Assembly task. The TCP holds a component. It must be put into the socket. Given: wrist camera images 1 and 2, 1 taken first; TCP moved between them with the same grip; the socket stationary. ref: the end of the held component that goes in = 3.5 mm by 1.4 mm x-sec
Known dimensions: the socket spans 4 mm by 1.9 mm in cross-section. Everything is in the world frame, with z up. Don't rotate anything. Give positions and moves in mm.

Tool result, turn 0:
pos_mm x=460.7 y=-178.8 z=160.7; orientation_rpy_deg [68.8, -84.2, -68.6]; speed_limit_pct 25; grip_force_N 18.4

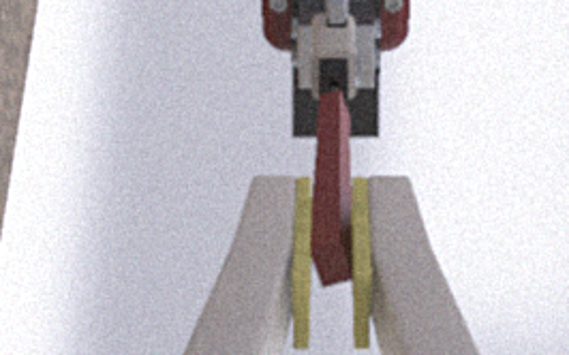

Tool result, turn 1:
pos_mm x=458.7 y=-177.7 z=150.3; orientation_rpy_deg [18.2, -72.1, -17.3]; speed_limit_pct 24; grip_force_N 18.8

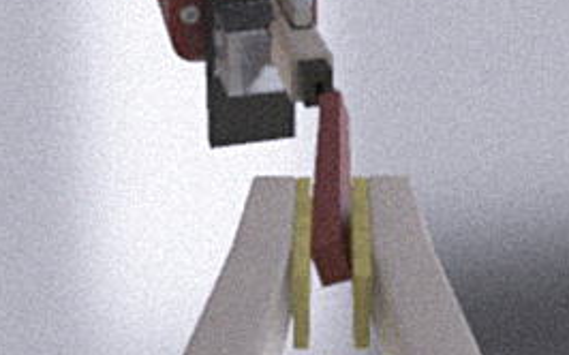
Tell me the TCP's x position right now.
458.7 mm
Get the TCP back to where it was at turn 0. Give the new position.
x=460.7 y=-178.8 z=160.7
